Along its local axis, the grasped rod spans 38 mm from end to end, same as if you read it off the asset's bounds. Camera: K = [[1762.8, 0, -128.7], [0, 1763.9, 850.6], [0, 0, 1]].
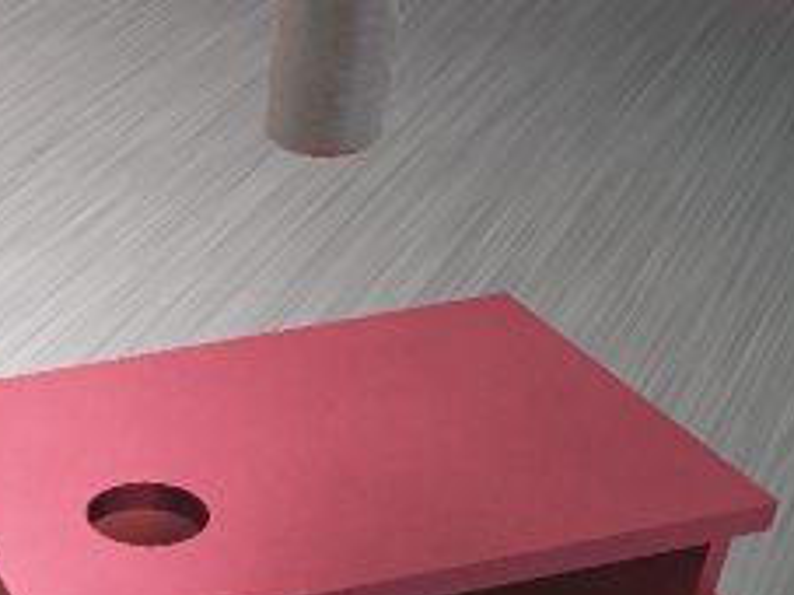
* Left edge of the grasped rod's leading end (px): (271, 137)
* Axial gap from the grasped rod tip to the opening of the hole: 0.034 m
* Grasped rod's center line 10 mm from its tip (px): (331, 55)
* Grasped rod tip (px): (321, 138)
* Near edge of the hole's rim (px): (142, 546)
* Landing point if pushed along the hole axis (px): (290, 391)
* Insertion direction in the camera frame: [0.04, 0.75, 0.67]
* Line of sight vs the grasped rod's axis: 70°
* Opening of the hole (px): (147, 513)

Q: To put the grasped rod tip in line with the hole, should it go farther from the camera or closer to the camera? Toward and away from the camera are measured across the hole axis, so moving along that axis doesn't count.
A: Closer

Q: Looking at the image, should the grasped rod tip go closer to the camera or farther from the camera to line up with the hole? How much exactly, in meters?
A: 0.034 m closer
